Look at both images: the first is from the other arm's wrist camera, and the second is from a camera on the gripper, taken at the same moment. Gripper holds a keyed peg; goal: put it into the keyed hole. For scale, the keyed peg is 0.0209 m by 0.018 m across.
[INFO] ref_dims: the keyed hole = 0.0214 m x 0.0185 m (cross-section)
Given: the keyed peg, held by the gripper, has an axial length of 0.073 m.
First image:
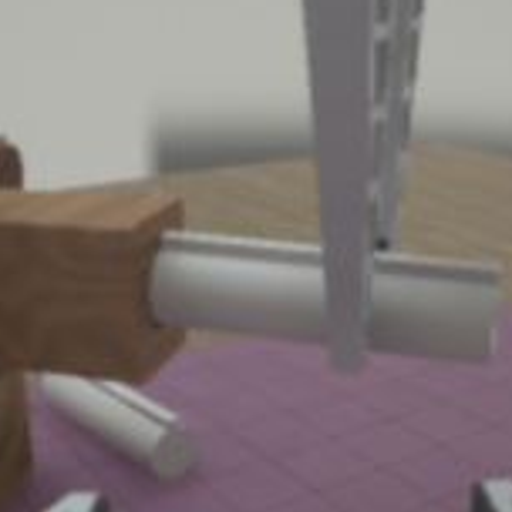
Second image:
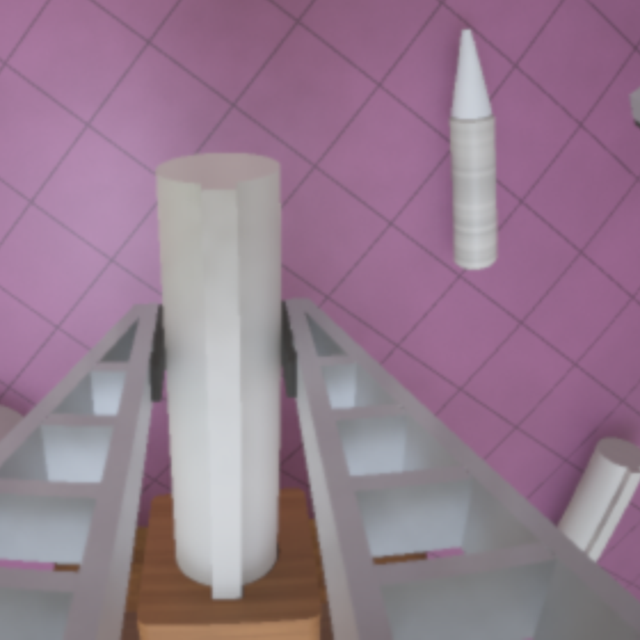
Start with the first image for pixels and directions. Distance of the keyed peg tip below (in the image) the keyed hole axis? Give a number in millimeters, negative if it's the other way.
-1.0
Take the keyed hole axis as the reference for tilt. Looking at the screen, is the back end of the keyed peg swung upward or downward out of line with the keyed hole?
downward
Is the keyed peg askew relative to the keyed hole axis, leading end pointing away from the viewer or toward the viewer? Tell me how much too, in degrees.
away, 1°
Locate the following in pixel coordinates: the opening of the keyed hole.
(162, 288)
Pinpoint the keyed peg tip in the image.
(165, 284)
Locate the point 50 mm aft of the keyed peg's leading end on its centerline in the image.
(387, 310)
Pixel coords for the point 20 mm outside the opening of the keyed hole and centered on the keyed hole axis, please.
(248, 296)
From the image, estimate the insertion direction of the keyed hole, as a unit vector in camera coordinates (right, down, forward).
[-0.95, -0.06, 0.30]
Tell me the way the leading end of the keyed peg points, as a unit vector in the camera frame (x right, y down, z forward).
[-0.94, -0.10, 0.33]
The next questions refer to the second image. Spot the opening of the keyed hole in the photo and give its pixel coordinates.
(228, 552)
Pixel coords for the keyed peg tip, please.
(226, 553)
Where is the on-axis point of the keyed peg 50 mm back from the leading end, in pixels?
(222, 311)
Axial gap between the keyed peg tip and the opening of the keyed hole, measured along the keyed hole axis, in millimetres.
0.5 mm
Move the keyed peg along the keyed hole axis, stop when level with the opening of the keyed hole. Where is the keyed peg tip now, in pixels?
(226, 555)
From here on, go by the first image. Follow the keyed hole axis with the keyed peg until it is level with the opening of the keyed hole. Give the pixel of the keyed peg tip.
(162, 284)
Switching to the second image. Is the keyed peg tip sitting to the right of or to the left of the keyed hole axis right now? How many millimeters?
left, 0.4 mm
